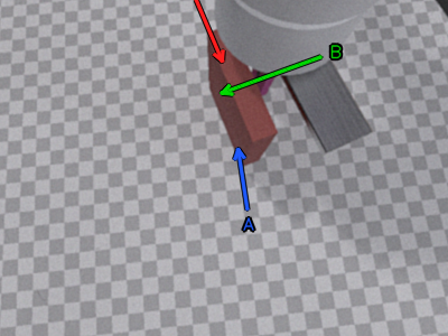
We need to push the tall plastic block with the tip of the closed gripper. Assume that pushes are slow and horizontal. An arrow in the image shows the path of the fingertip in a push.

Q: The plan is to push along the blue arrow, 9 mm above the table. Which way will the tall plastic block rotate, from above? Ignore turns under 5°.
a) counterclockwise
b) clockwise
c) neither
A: c
